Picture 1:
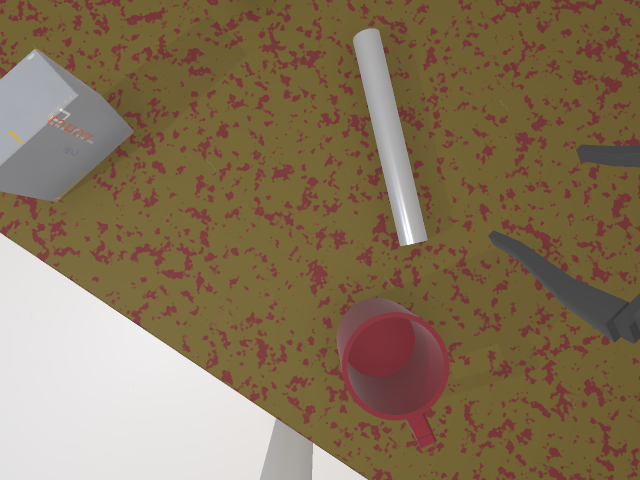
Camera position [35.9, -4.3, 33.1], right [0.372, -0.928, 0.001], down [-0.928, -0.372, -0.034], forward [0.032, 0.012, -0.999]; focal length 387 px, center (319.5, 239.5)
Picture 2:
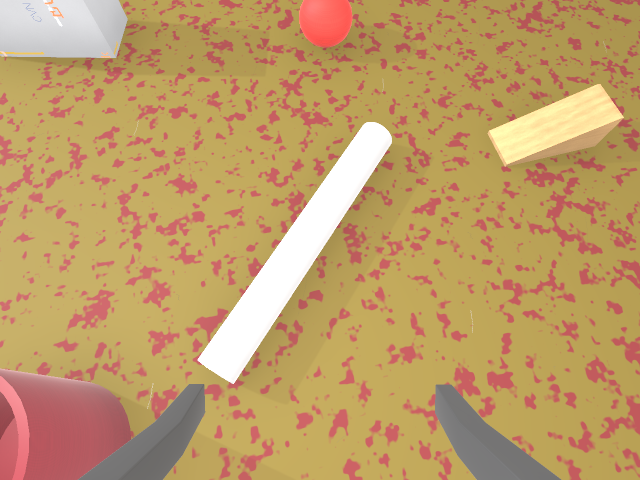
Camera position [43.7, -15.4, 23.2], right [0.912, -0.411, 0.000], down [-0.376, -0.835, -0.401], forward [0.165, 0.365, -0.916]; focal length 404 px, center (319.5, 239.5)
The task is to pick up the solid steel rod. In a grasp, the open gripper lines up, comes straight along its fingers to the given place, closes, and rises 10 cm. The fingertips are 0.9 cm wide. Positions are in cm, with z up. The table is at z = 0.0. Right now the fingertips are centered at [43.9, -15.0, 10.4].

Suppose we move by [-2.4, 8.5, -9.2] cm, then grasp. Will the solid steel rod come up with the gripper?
No
